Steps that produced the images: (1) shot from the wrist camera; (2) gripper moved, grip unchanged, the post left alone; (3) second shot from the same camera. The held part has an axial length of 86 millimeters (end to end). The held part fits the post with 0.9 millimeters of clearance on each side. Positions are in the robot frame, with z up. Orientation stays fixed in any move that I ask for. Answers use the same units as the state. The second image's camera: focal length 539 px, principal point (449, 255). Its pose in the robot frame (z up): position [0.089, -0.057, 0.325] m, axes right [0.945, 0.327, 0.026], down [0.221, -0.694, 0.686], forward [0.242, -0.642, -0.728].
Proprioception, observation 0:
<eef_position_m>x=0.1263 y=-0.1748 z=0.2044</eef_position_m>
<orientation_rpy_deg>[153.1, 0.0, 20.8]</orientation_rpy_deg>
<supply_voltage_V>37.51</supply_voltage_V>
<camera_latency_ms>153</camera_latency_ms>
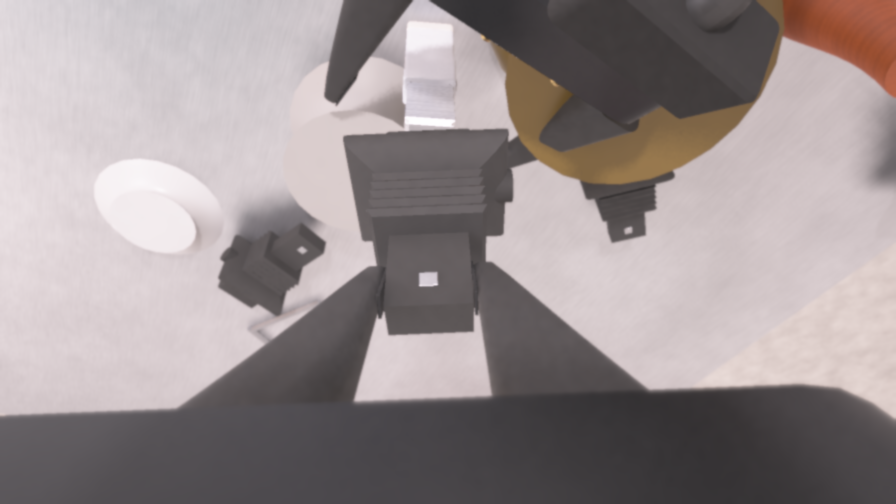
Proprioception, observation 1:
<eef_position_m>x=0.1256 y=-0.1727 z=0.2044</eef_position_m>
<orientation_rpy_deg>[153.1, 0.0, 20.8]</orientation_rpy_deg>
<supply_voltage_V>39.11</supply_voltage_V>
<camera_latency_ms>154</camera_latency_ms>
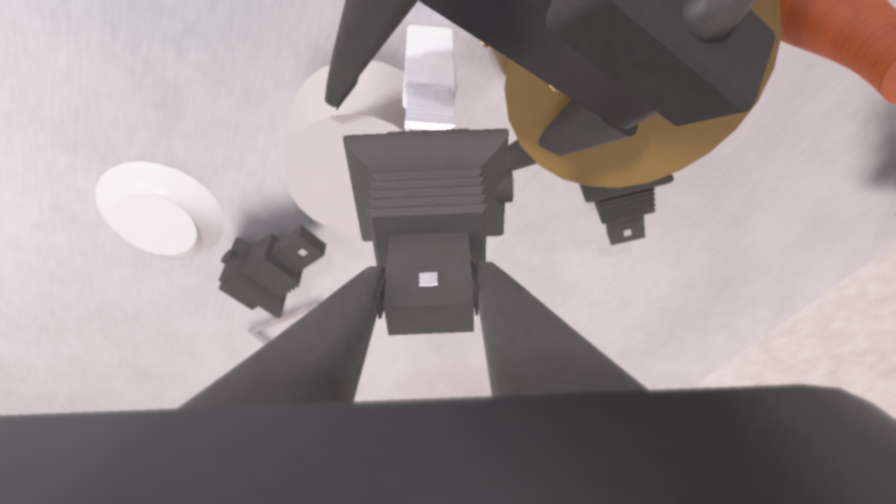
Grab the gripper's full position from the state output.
x=0.1256 y=-0.1727 z=0.2044
